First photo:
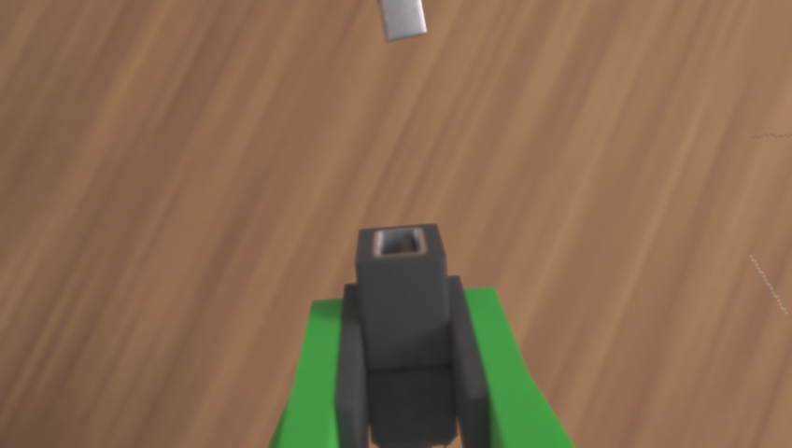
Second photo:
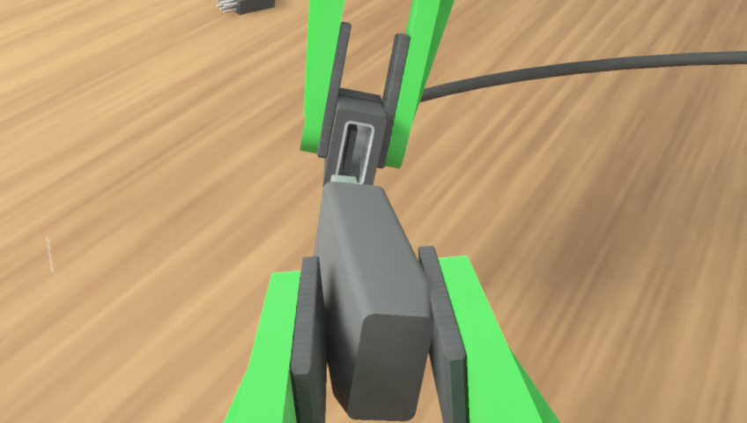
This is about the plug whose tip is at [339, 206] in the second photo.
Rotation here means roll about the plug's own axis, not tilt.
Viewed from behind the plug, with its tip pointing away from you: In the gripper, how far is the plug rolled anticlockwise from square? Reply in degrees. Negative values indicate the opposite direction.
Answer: -13.7
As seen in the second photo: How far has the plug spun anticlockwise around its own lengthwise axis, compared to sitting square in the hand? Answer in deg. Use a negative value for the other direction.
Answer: -13.7
